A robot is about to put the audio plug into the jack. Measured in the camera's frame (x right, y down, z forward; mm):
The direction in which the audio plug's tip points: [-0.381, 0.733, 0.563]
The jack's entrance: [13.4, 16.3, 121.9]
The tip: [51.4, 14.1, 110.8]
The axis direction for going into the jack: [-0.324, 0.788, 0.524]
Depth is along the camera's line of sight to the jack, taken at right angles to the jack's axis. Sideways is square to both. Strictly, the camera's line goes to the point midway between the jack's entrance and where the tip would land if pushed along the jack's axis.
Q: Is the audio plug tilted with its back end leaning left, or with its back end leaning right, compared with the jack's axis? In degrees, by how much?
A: right, 5°

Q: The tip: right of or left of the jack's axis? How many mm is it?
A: right, 33 mm

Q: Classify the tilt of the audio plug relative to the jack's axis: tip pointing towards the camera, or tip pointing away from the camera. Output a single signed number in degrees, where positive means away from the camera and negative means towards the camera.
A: 1
